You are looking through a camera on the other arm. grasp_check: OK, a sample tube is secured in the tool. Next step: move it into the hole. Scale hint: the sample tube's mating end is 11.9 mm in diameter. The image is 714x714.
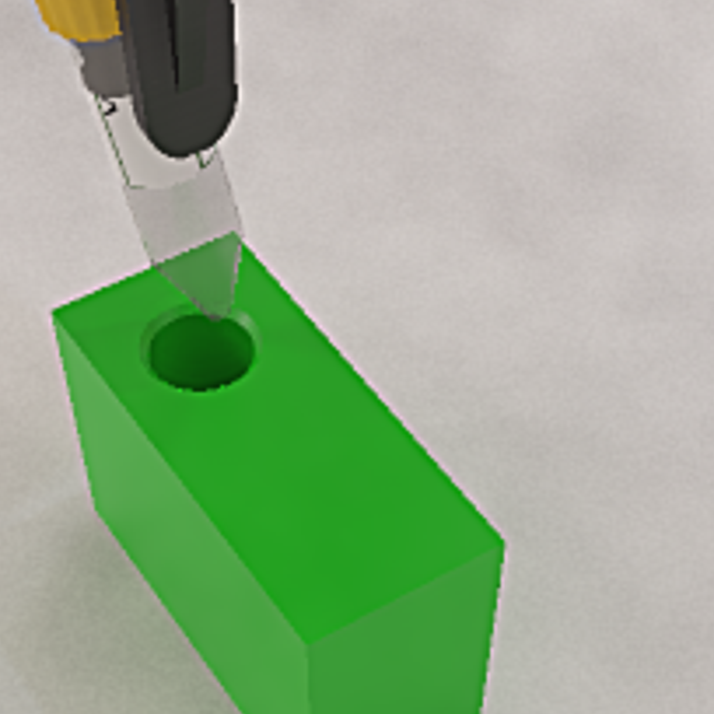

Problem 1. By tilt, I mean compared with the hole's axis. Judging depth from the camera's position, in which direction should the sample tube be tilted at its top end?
Toward the camera's position
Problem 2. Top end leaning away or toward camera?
away
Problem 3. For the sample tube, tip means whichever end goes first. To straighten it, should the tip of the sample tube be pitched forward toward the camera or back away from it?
The tip should be pitched back away from the camera.
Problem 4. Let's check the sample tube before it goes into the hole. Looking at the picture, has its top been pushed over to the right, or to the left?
Left
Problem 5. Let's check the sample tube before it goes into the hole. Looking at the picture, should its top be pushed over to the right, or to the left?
Right
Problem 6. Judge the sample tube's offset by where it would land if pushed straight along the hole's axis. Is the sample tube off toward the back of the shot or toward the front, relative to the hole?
Toward the back
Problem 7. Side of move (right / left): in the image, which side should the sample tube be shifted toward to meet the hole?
Left
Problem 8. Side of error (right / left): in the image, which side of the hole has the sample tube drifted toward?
Right
